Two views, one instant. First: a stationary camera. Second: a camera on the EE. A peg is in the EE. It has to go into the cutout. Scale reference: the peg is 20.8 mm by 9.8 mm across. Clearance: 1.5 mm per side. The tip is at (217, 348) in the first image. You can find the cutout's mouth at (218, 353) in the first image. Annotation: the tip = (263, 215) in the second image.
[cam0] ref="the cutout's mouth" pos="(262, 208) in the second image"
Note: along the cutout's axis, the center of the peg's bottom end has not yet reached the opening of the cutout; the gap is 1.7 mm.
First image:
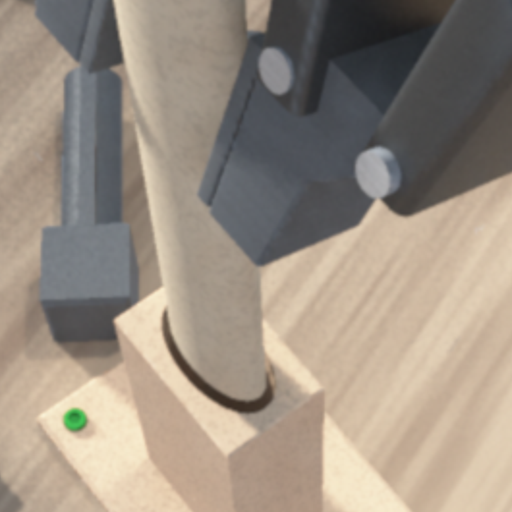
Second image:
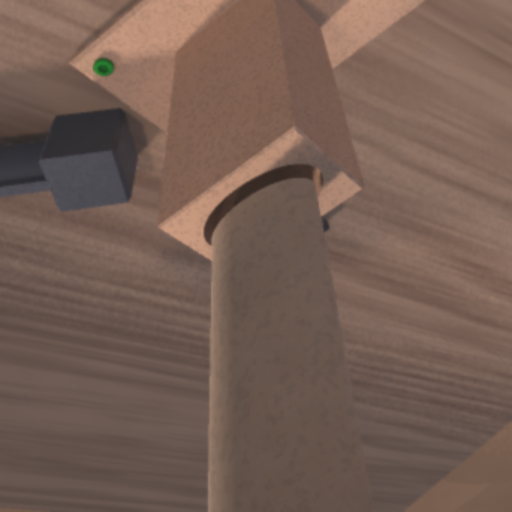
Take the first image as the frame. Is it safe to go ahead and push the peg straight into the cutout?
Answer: Yes. It's lined up and straight, so push it straight in.
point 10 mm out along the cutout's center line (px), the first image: (214, 323)
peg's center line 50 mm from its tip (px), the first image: (196, 165)
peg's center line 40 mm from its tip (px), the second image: (283, 476)
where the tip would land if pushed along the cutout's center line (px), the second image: (262, 208)
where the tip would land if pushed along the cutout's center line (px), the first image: (217, 353)

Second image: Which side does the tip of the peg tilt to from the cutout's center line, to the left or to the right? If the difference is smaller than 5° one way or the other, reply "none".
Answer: none
